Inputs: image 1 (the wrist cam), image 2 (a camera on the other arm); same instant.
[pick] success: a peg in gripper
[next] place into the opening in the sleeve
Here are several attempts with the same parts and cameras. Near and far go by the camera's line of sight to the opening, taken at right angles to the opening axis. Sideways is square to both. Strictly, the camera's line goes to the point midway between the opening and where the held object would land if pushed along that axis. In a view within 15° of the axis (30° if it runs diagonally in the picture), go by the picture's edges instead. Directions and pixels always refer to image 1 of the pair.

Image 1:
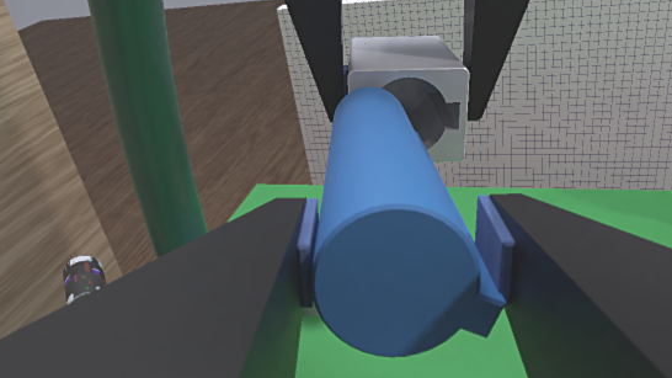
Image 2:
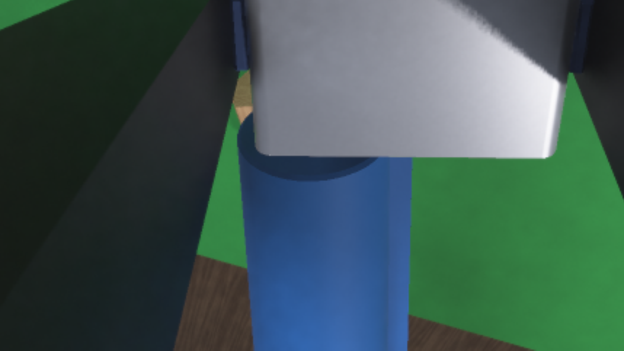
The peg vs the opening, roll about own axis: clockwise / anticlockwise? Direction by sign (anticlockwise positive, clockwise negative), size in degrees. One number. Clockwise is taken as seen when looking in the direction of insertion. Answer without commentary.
-23
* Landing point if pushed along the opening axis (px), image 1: (369, 116)
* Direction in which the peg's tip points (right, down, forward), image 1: [0.01, -0.33, 0.95]

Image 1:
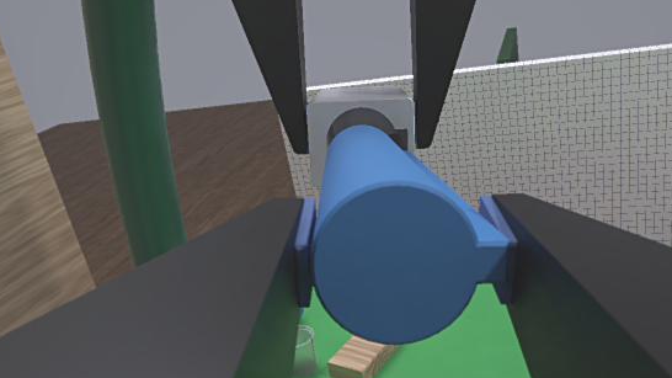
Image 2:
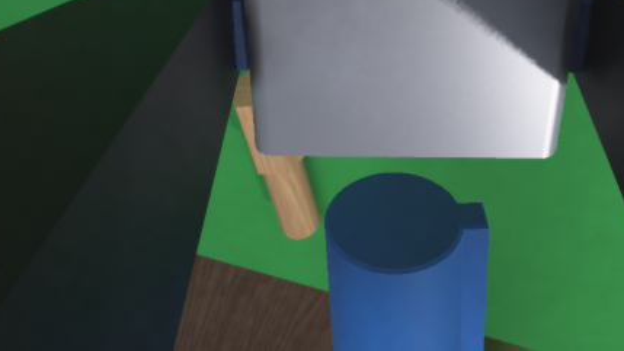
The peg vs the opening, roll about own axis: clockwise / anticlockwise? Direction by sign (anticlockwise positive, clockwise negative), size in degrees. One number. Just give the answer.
-2
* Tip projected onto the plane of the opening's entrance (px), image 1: (361, 147)
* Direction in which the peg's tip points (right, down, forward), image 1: [-0.01, -0.20, 0.98]

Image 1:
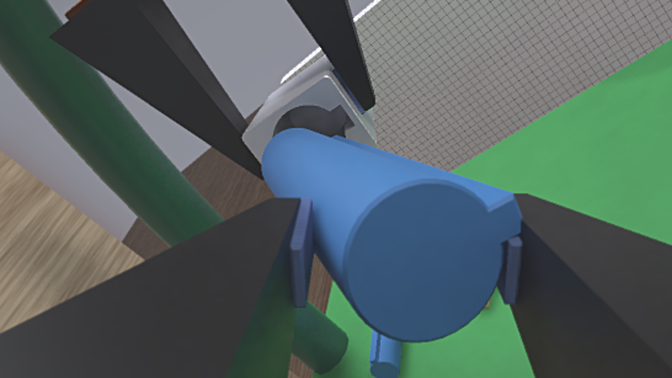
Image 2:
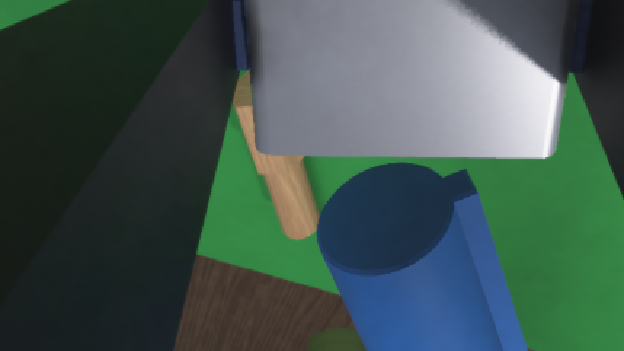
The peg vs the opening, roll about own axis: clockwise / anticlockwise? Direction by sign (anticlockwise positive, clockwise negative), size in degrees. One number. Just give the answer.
-12
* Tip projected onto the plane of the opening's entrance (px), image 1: (303, 143)
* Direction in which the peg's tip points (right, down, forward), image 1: [-0.22, -0.19, 0.96]

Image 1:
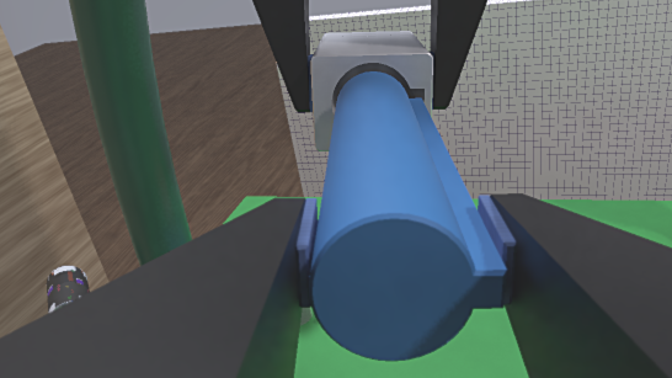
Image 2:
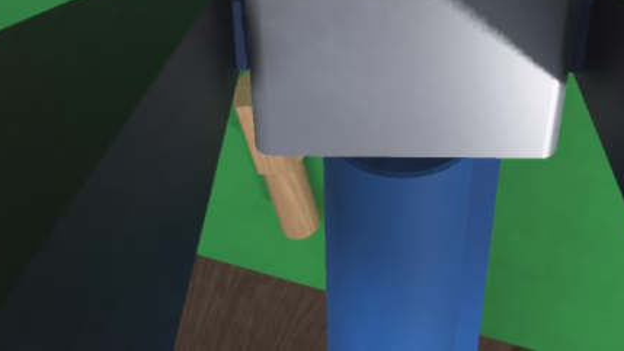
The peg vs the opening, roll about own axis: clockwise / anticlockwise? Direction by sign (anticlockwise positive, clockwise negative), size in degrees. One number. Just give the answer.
0
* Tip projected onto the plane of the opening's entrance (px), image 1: (372, 103)
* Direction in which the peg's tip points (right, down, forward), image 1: [0.02, -0.37, 0.93]

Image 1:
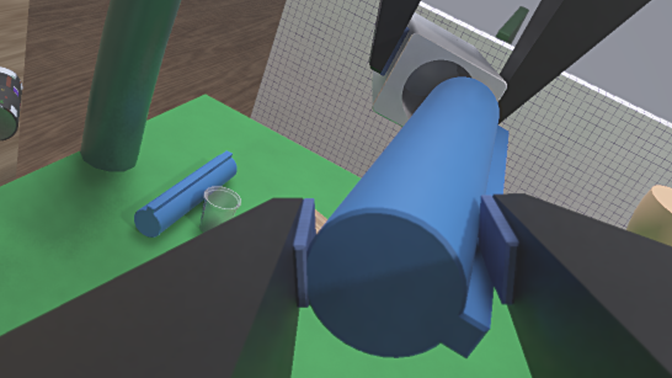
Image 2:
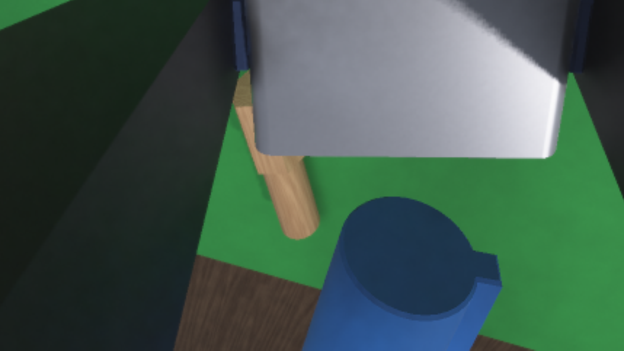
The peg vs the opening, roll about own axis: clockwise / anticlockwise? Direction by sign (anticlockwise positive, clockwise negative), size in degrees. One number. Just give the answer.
1
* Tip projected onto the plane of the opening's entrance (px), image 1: (450, 91)
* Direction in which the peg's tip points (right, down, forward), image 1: [0.27, -0.35, 0.90]

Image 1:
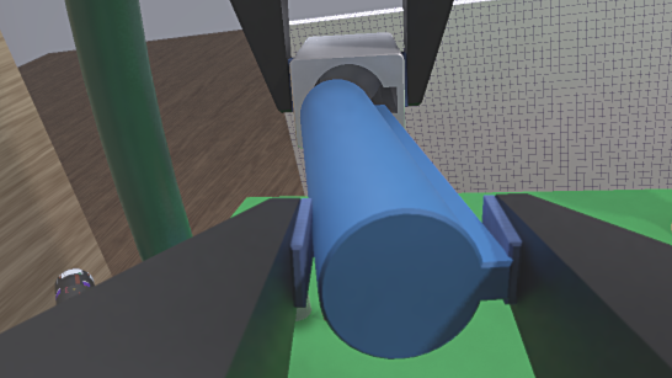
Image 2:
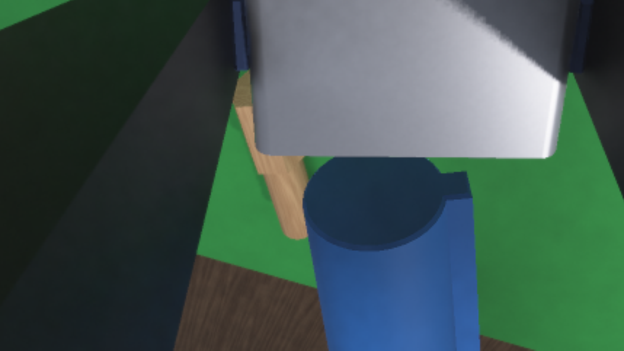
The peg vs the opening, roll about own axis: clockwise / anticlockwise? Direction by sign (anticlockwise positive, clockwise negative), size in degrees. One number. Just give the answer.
-2
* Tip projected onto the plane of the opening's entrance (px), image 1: (338, 102)
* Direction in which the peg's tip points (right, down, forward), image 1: [-0.09, -0.35, 0.93]
